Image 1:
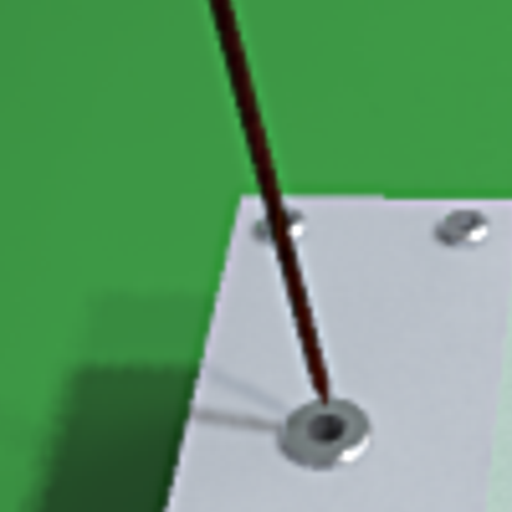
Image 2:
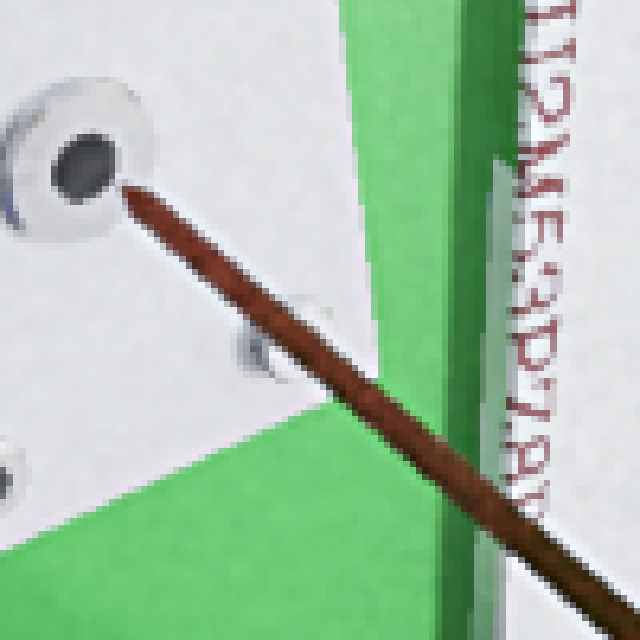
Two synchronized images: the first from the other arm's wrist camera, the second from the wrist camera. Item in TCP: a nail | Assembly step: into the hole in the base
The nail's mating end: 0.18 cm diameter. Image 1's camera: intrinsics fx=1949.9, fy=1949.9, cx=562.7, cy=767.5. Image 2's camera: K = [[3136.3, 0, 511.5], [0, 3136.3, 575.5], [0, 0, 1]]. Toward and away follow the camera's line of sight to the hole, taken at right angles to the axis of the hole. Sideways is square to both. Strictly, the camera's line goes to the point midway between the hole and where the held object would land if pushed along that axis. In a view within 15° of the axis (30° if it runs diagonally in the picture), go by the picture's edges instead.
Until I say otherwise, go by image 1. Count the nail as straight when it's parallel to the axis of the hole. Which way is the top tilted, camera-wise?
Away from the camera.
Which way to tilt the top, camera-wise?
Toward the camera.
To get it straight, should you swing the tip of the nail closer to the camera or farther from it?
farther
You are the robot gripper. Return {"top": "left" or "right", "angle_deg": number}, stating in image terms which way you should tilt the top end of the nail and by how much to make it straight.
{"top": "right", "angle_deg": 3}
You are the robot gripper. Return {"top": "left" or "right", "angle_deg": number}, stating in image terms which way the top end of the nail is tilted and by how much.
{"top": "left", "angle_deg": 3}
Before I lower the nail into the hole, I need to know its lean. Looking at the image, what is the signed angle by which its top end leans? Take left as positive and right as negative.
3°
